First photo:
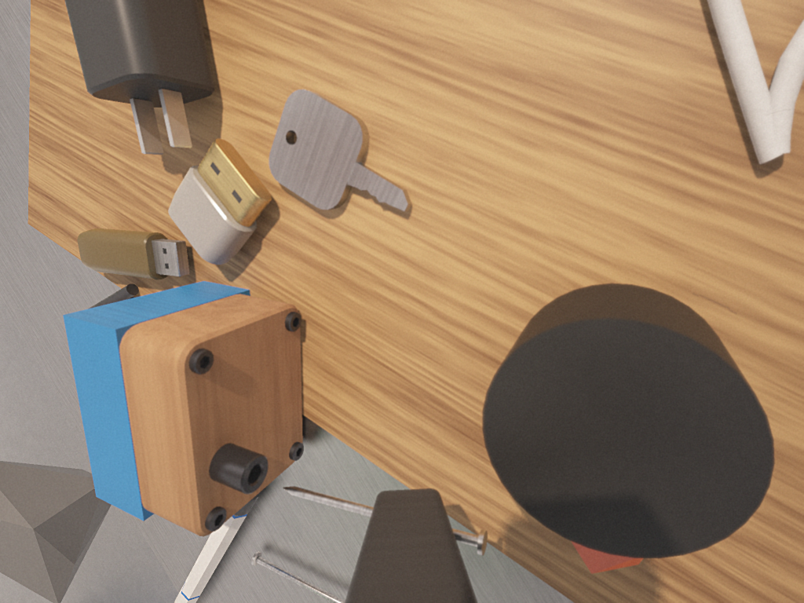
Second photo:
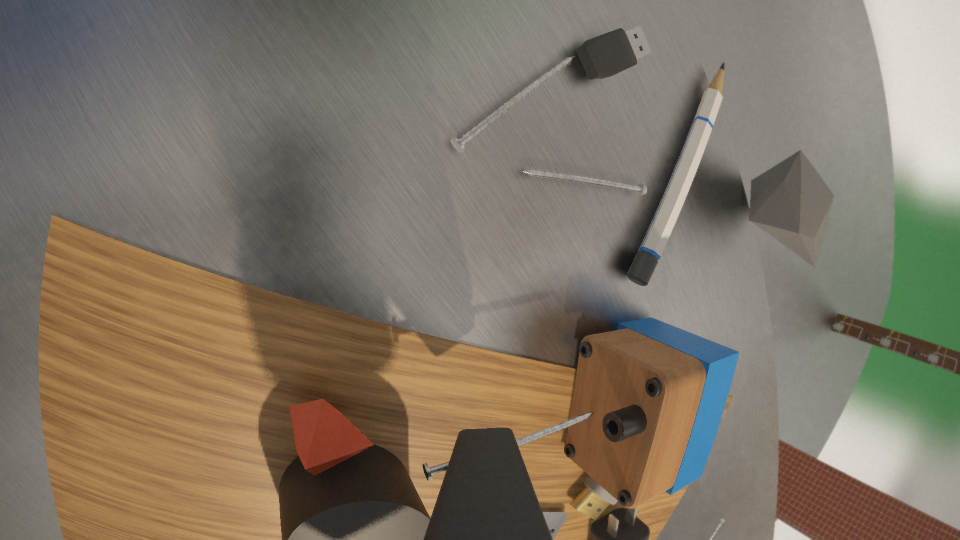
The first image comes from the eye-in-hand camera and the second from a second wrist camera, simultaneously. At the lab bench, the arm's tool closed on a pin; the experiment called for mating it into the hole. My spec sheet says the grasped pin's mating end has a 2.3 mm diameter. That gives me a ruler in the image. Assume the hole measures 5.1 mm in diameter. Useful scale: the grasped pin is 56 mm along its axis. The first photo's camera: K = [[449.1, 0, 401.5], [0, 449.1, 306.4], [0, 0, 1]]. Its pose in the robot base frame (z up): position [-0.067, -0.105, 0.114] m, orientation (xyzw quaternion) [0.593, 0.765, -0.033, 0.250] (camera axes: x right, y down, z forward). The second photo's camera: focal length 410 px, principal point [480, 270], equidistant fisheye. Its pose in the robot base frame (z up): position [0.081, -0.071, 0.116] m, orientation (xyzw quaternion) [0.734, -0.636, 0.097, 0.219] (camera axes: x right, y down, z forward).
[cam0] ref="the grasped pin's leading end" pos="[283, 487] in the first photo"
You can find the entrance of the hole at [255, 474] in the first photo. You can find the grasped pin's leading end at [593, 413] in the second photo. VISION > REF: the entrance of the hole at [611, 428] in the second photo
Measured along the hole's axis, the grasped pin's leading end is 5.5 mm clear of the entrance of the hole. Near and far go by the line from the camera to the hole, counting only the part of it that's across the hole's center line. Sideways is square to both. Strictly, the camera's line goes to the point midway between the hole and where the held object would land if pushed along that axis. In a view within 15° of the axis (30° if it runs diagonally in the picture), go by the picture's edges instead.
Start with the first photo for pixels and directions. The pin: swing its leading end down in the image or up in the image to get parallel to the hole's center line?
up

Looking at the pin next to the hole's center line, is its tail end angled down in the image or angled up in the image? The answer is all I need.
up

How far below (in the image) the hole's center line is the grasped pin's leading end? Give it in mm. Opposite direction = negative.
0.5

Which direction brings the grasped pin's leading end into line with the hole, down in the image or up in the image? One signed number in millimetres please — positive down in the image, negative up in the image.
-0.5

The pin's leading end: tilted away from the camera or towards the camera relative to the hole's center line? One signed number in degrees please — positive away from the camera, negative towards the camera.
5

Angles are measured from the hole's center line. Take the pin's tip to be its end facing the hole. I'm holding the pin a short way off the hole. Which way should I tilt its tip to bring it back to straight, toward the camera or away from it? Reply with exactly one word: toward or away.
toward

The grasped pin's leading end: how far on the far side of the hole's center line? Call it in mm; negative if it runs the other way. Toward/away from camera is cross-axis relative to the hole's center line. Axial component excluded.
6.6

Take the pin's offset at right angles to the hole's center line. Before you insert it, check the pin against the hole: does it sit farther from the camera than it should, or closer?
Farther

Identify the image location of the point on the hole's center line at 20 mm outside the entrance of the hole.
[318, 499]

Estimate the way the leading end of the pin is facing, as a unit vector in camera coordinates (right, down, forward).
[-0.91, -0.05, 0.42]

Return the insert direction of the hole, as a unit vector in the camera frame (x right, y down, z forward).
[-0.91, -0.16, 0.39]

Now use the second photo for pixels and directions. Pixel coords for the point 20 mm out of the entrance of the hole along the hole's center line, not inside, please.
[562, 444]

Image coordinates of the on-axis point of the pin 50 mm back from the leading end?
[446, 466]

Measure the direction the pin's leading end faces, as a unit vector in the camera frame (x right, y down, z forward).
[0.91, -0.15, 0.39]

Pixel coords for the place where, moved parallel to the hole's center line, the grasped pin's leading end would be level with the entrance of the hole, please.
[606, 409]

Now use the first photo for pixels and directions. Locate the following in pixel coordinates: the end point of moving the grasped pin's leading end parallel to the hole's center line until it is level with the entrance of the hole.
[267, 481]

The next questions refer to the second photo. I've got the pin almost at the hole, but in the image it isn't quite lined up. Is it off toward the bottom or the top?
top
